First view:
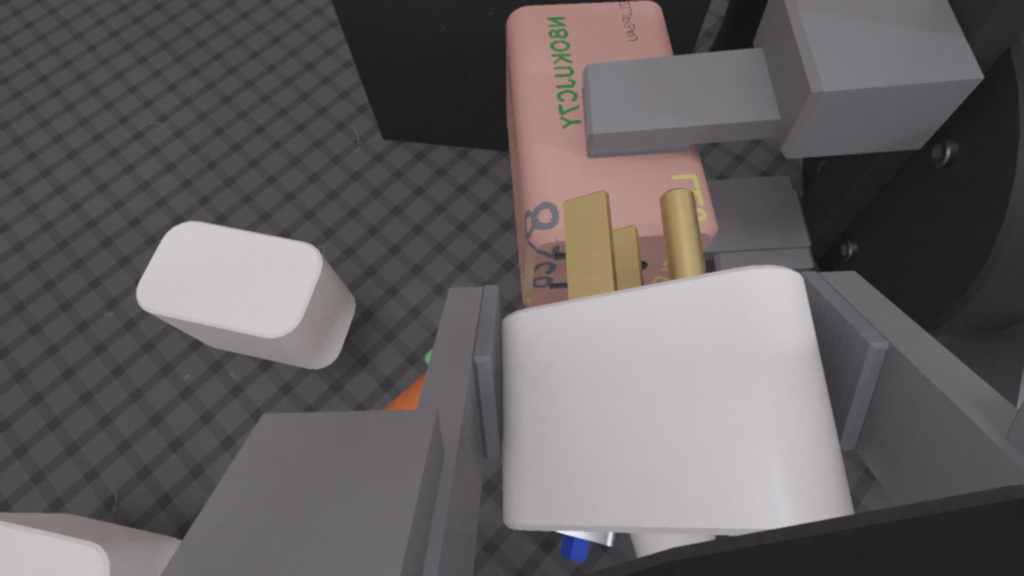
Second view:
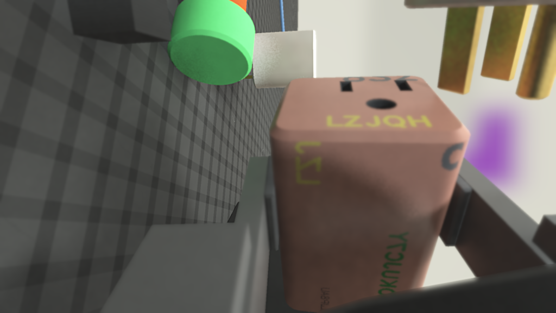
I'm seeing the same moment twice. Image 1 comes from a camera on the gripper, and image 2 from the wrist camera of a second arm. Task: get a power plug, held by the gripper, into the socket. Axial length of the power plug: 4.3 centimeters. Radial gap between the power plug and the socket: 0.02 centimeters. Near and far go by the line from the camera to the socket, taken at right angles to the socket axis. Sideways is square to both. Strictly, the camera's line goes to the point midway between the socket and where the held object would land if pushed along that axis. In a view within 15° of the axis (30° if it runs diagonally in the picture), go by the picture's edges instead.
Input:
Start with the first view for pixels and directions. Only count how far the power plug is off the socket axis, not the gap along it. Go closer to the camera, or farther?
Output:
Farther.
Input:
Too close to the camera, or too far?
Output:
Too close.
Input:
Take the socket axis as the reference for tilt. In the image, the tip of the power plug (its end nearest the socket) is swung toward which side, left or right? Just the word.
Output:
right
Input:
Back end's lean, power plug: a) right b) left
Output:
b
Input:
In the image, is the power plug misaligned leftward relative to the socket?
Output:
No
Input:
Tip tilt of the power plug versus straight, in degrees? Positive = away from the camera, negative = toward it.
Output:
-3°
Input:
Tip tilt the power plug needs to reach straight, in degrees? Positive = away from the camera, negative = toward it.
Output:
+3°
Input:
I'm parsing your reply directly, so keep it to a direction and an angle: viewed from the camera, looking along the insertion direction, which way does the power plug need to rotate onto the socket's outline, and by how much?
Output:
clockwise 31°
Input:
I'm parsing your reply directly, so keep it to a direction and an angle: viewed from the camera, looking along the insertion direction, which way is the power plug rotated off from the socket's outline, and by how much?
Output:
counterclockwise 31°
